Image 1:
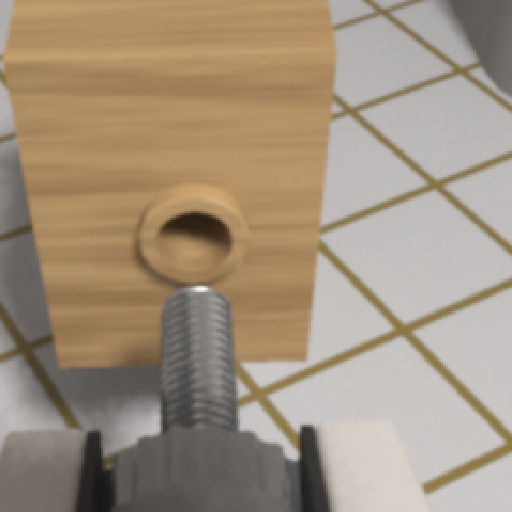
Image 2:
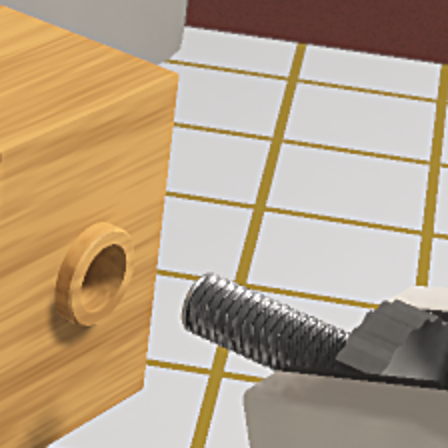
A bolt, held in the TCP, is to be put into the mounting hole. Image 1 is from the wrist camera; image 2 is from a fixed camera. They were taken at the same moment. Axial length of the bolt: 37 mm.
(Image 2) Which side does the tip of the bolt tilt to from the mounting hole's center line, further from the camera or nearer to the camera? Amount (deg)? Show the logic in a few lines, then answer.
If it were straight, the bolt would be seen about 62° from end-on
It's seen about 62° from end-on
Its rear end leans 62 - 62 = 0°
=> 0°
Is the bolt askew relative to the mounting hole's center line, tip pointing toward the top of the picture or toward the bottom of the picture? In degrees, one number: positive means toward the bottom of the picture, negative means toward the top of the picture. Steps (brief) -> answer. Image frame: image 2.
Tip at (199, 301)
20 mm back along its center line: (308, 350)
If it were straight, that would be at (308, 350)
The difference has a component of 0.1 px toward the bottom of the picture
At about 6.82 px/mm, that's 0.1 / 6.82 = 0.0 mm
Its rear end leans asin(0.0 / 20) = 0° that way
=> 0
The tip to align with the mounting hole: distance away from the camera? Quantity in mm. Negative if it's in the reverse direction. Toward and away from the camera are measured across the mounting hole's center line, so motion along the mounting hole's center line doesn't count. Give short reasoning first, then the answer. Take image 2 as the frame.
Image 2: tip at (199, 301), mounting hole at (103, 278)
Image 1: tip at (196, 311), mounting hole at (194, 242)
Let g be the gap along the axis, d the offset away from image 2's camera, and s the offset downward in image 2
s ≈ -2.8 mm
In image 2 it looks 14.6 mm out along the axis: 0.86 g + 0.51 d = 14.6
In image 1 it looks 0.1 mm across the axis (right is positive): 0.84 d - 0.54 s = 0.1
Solving: g = 18.0 mm, d = -1.7 mm
=> +1.7
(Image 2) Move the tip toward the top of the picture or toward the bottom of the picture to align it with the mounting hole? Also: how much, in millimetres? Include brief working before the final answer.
Tip at (199, 301), mounting hole at (103, 278)
Gap along the axis ≈ 18.0 mm
Pushed straight in, it lands at (105, 259)
Its miss has a component of 18.2 px toward the top of the picture
Scale that way ≈ 6.44 px/mm
Offset = 18.2 / 6.44 = 2.8 mm
=> down, 2.8 mm
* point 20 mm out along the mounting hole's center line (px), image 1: (196, 339)
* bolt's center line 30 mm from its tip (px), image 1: (201, 490)
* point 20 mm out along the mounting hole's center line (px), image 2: (207, 325)
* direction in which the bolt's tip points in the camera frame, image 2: [-0.78, -0.39, 0.49]
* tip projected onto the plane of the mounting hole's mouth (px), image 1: (194, 224)
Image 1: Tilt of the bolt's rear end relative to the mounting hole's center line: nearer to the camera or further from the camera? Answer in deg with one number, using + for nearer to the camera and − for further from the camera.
0
